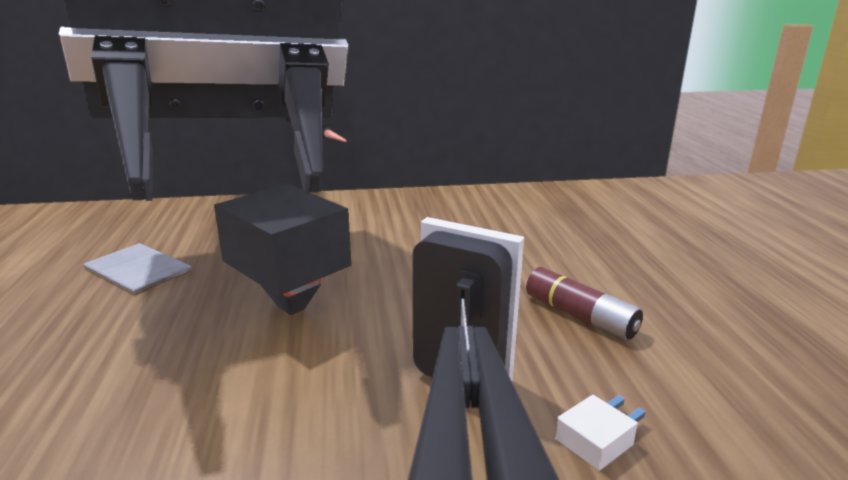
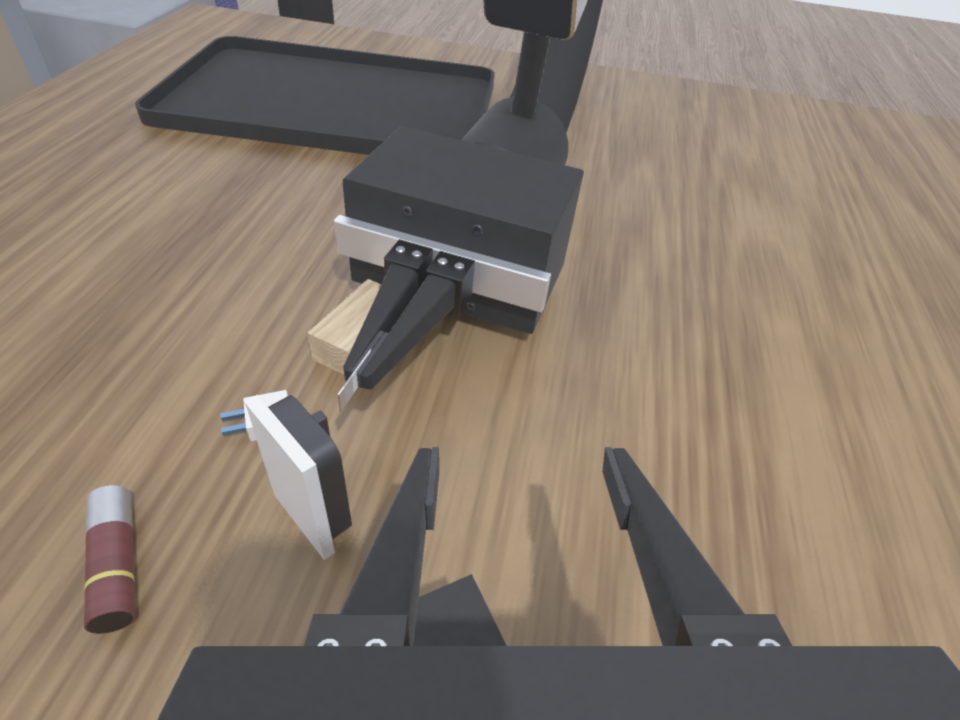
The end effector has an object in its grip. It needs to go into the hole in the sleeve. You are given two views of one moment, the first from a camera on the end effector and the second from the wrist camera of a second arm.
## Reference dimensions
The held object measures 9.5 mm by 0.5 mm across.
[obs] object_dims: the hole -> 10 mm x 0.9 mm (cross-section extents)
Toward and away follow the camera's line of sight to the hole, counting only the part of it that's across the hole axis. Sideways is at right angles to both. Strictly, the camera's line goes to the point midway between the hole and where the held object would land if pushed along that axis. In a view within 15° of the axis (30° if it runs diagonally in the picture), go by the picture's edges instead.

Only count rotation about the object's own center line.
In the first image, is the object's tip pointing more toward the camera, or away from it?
away
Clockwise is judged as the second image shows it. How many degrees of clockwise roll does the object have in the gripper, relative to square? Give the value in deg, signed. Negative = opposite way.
0.0
